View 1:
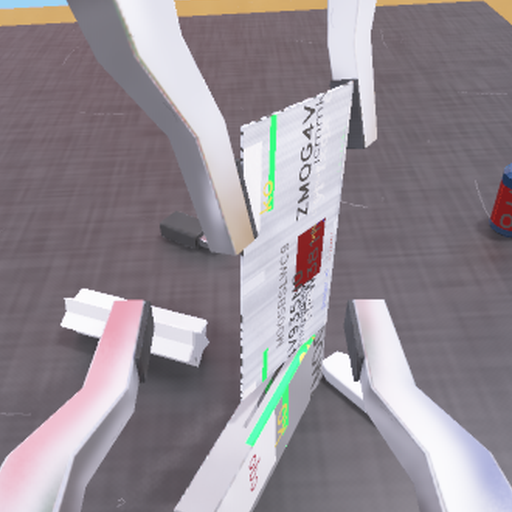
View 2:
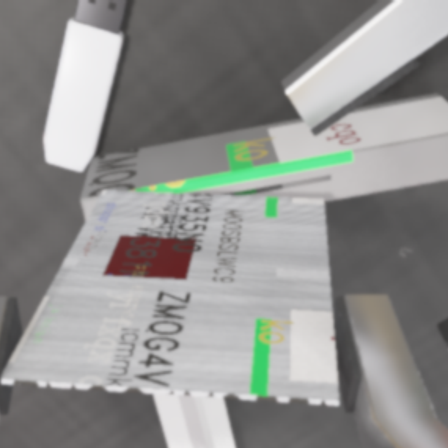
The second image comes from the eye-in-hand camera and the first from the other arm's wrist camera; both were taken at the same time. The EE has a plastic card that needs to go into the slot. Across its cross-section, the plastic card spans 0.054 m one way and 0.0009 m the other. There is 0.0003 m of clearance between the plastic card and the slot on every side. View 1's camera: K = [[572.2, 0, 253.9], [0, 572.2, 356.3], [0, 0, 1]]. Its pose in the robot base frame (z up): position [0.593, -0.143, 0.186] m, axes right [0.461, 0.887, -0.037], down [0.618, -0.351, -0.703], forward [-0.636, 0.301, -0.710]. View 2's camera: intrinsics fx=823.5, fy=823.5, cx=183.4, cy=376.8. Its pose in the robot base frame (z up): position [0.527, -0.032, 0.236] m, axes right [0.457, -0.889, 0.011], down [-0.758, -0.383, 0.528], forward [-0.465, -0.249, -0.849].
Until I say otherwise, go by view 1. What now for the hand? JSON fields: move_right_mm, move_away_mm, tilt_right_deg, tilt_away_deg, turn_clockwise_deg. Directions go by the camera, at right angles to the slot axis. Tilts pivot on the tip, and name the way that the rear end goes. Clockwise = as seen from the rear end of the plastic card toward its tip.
{"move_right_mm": -3.5, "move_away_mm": -1.2, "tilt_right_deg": -3, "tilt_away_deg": -7, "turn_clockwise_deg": -10}
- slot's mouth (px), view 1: (277, 372)
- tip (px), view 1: (286, 358)
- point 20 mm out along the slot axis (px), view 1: (276, 331)
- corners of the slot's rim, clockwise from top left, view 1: (302, 326), (305, 327), (247, 426), (243, 424)
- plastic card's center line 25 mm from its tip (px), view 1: (290, 298)
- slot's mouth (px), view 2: (222, 196)
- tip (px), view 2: (212, 196)
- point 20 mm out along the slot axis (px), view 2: (227, 226)
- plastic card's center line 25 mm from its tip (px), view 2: (202, 237)
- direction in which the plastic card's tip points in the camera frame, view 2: [0.11, -0.54, 0.83]
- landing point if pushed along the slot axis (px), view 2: (211, 188)
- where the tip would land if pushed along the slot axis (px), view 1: (286, 369)
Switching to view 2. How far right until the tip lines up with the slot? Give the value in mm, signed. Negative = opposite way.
2.6
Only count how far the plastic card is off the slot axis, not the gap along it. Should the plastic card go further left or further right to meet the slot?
right
